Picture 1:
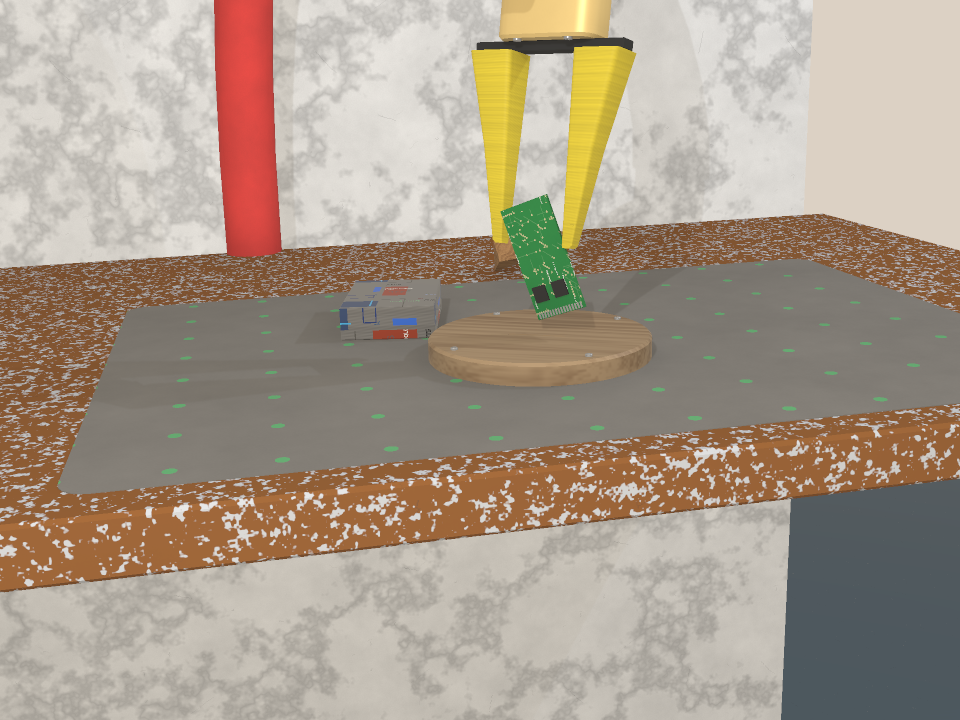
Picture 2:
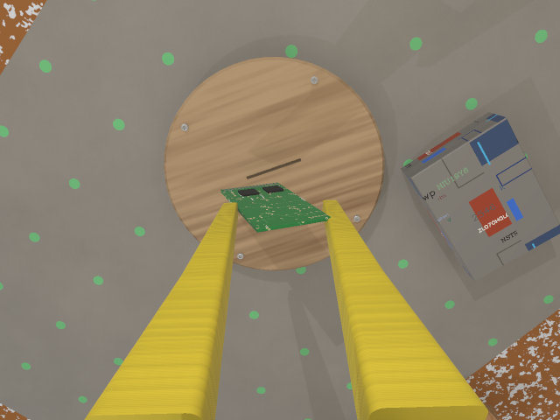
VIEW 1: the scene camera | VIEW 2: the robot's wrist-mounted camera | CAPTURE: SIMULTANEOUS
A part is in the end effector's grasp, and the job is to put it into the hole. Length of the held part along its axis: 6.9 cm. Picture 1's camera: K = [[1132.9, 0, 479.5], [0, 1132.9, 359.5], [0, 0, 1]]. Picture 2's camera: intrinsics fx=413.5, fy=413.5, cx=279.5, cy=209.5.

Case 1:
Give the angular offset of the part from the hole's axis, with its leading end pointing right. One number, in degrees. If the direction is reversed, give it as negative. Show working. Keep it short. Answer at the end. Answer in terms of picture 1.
Leading end at (562, 313)
50 mm back along its center line: (533, 233)
If it were straight, that would be at (561, 229)
The difference has a component of 27.4 px left
At about 1.73 px/mm, that's 27.4 / 1.73 = 15.8 mm
Its back end leans asin(15.8 / 50) = 18° that way, so its leading end points right
Answer: 18
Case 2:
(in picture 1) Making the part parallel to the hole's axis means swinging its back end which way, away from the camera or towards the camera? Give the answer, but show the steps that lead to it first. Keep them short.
If it were straight, the part would be seen about 77° from end-on
It's seen about 85° from end-on
Its back end leans 85 - 77 = 8° away from the camera, so its leading end points towards the camera
Answer: Towards
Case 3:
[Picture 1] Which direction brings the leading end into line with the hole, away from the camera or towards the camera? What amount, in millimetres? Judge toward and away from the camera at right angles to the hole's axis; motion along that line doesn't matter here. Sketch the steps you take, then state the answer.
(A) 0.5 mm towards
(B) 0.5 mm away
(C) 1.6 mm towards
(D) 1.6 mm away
Picture 1: leading end at (562, 313), hole at (536, 335)
Picture 2: leading end at (249, 187), hole at (273, 168)
Let g be the gap along the axis, d the offset away from picture 1's camera, and s the offset to the right in picture 1
s ≈ 15.3 mm
In picture 1 it looks 12.4 mm out along the axis: 0.97 g + 0.25 d = 12.4
In picture 2 it looks 10.7 mm out along the axis: 0.27 g + 0.79 d + 0.55 s = 10.7
Solving: g = 13.2 mm, d = -1.6 mm
Answer: D
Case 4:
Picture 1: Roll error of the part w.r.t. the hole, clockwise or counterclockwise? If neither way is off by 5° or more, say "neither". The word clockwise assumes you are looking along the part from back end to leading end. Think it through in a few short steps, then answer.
Across its leading end, its midline runs from (539, 320) to (585, 306)
Matched to the hole, that would run from (536, 322) to (589, 304)
So it's rolled about 18° clockwise
Answer: Clockwise
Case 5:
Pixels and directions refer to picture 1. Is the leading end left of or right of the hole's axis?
Right
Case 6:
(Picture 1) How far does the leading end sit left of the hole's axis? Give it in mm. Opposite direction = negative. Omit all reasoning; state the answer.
-15.3
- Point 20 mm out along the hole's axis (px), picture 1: (536, 302)
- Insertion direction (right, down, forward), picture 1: [0.03, 0.96, 0.27]
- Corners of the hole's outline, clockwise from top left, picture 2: (246, 176), (300, 158), (301, 161), (247, 179)
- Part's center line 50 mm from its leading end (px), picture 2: (280, 212)
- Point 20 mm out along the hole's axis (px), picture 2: (273, 178)
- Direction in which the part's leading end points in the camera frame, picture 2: [-0.35, -0.28, 0.89]
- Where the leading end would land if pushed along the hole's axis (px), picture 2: (251, 180)
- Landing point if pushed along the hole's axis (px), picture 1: (562, 335)
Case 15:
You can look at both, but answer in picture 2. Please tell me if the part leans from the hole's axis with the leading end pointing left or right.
Left
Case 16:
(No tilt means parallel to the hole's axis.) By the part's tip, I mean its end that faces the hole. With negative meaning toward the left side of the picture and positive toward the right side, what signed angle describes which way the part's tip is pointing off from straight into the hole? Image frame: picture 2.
-19°
